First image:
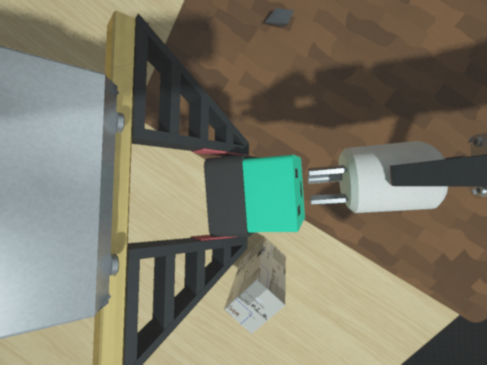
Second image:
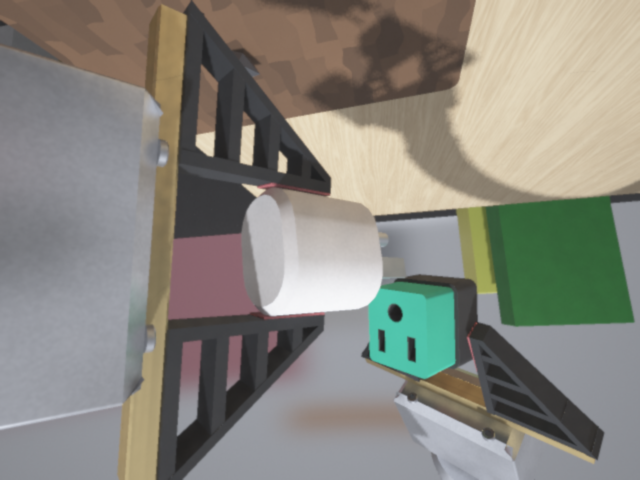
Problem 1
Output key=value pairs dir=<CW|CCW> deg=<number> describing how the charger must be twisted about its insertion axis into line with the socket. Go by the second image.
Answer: dir=CW deg=14.5
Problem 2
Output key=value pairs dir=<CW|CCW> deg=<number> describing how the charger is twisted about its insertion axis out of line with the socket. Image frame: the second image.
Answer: dir=CCW deg=14.5
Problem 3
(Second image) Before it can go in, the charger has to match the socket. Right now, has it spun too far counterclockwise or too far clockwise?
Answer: counterclockwise
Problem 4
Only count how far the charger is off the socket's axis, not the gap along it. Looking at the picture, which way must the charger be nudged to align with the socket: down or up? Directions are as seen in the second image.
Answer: Down
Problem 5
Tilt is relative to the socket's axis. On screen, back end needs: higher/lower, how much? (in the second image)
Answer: Lower, 6.5°
